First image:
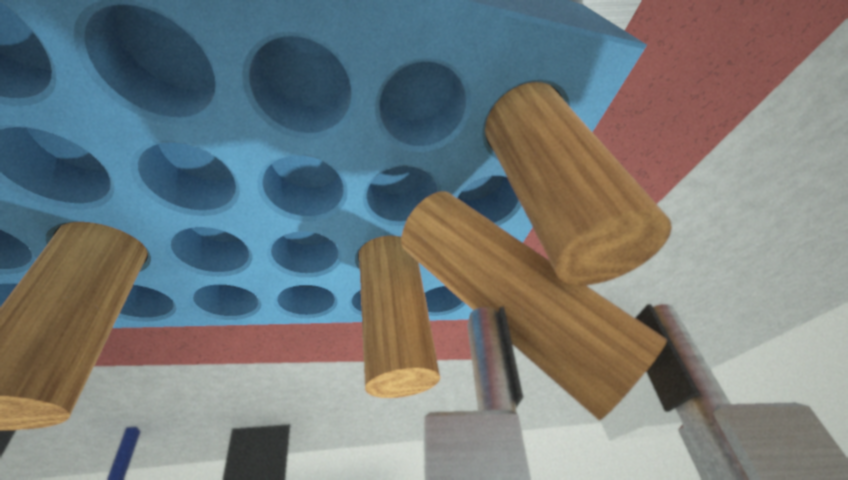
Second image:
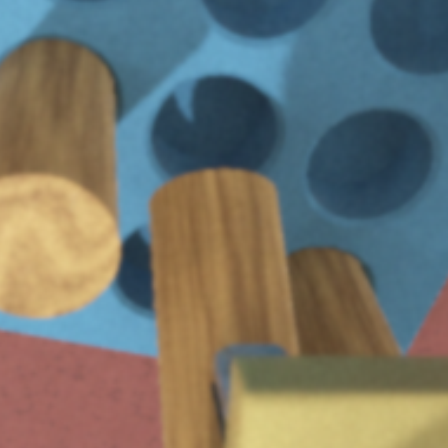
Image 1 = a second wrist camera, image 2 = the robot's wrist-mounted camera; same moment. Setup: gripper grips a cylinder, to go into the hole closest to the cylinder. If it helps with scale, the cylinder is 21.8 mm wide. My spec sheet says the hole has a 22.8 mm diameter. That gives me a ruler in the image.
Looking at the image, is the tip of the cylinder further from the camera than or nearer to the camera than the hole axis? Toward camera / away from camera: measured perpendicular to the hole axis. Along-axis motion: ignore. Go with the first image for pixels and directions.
Further
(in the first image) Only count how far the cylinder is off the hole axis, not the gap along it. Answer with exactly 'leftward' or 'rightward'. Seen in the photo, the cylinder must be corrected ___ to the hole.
leftward
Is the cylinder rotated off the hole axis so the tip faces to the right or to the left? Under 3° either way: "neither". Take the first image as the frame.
Left
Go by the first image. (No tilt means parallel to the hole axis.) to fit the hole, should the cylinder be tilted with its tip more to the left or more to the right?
right
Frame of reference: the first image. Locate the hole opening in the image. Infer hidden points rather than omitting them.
[402, 198]
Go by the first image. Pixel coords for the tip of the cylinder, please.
[429, 223]
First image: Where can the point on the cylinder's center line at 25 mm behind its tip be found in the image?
[492, 272]
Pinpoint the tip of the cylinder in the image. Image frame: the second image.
[212, 201]
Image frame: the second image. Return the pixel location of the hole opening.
[214, 137]
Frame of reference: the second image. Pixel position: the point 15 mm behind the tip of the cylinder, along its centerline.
[220, 281]
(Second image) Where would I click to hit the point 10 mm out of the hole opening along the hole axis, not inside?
[221, 162]
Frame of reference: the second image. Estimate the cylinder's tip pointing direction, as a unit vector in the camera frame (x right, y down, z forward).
[-0.02, -0.90, 0.43]
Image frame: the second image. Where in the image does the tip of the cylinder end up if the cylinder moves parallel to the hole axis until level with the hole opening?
[204, 170]
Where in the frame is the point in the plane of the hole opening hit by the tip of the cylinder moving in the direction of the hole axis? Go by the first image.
[423, 199]
